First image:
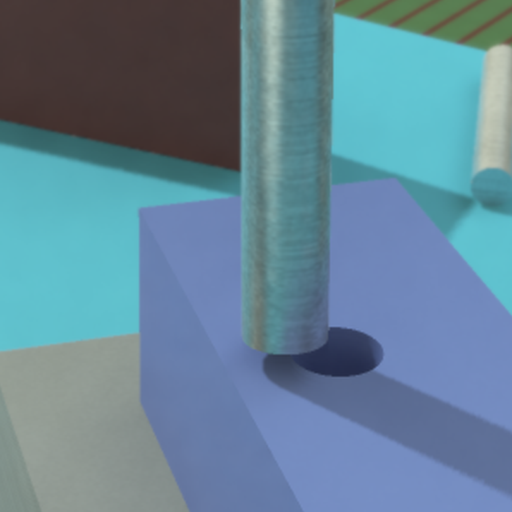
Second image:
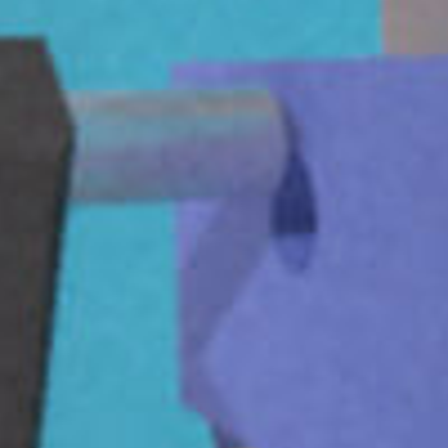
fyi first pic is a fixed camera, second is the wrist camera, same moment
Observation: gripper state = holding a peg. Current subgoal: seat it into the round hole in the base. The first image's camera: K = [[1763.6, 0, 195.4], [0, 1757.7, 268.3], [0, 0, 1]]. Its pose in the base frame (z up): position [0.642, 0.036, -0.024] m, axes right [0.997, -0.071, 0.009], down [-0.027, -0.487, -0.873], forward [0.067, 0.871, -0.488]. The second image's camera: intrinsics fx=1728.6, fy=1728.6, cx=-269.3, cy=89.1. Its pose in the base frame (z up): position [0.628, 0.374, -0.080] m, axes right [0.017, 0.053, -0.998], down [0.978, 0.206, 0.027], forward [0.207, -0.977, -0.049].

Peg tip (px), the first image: (285, 336)
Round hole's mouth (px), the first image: (336, 351)
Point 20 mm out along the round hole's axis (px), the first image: (344, 208)
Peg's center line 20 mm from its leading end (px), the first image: (286, 183)
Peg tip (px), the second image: (258, 141)
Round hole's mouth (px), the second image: (293, 213)
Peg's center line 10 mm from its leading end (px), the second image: (157, 146)
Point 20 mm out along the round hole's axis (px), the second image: (82, 219)
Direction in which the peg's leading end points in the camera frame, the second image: [0.99, -0.04, 0.16]
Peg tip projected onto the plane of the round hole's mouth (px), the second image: (292, 140)
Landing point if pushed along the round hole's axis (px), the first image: (284, 357)

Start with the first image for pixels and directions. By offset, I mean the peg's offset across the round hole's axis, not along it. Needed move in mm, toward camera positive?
-2.2 mm

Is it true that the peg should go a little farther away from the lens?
Yes

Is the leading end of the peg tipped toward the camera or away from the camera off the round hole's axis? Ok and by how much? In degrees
6° toward

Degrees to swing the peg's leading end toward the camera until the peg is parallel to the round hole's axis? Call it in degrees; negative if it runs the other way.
-6

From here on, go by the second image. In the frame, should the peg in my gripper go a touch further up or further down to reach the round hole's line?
down

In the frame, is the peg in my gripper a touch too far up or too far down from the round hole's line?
up
